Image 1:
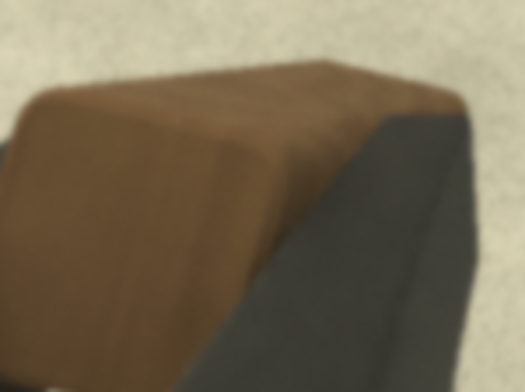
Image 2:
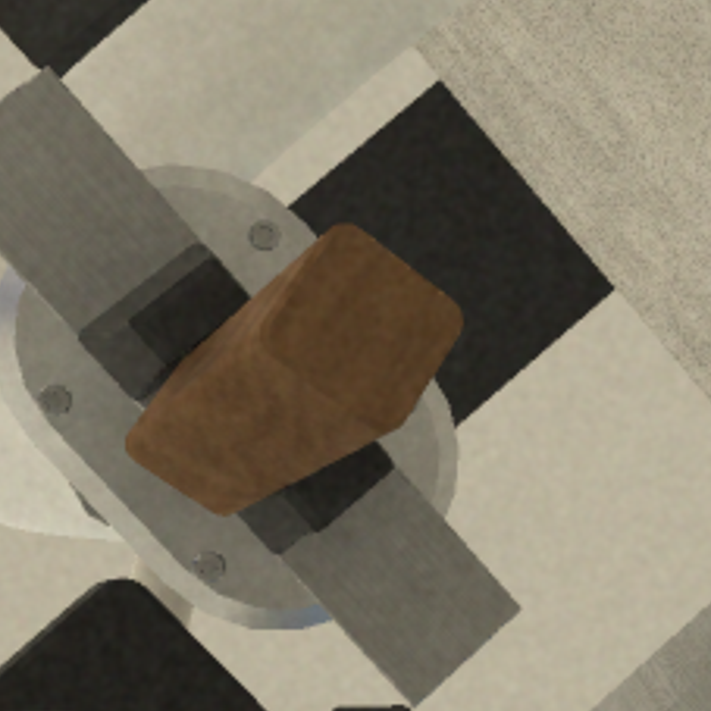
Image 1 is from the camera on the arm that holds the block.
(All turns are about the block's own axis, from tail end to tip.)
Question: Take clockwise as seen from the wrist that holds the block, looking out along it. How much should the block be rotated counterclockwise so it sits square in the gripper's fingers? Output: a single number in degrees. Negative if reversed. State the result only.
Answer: 14
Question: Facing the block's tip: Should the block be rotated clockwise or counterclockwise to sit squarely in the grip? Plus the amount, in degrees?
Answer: 14 degrees clockwise
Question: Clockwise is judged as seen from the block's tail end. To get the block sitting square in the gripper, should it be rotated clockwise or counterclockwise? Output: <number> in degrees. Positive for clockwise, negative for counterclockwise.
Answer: -14
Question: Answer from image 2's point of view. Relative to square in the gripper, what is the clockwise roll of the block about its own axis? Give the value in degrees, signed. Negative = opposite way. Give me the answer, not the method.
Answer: -14
